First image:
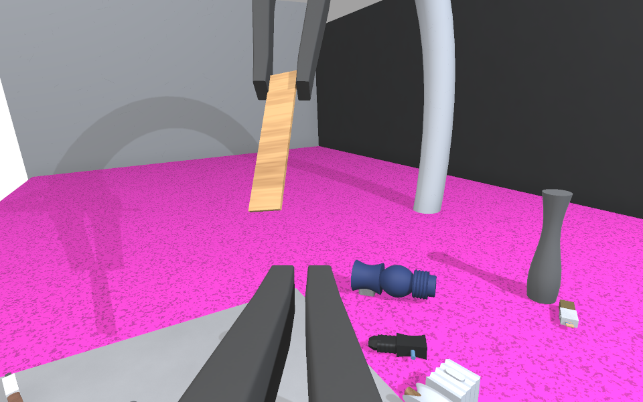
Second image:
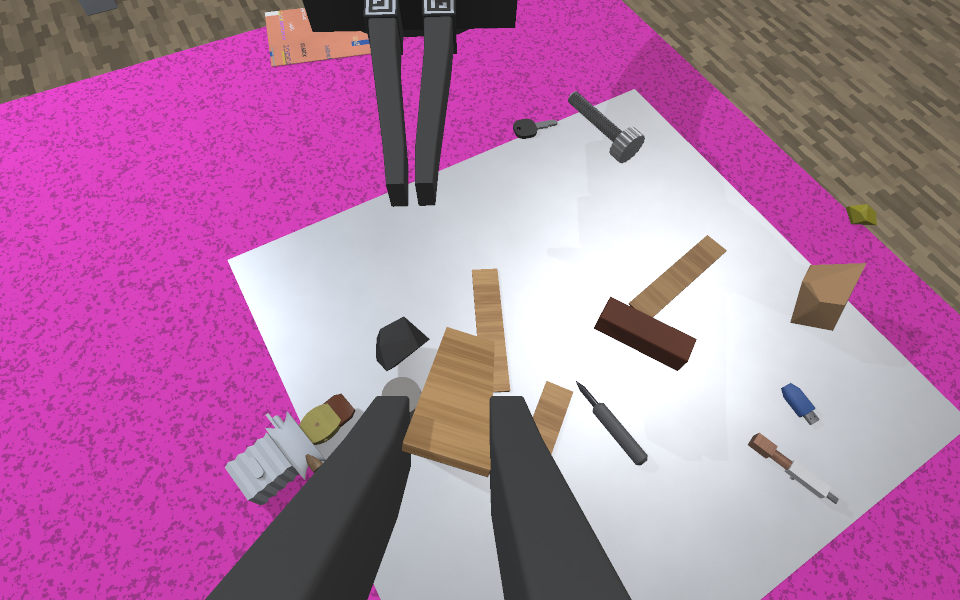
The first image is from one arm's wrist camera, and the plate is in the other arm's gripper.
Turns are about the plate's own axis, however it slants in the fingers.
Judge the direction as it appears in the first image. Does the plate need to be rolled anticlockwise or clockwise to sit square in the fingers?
clockwise
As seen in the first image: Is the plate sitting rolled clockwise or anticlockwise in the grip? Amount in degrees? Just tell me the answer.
17.6° anticlockwise
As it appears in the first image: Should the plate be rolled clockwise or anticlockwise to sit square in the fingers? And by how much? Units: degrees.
17.6° clockwise
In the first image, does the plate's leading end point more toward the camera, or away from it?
toward
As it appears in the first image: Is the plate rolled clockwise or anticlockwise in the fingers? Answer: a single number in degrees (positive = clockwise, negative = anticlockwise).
-17.6
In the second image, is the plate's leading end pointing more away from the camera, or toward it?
away
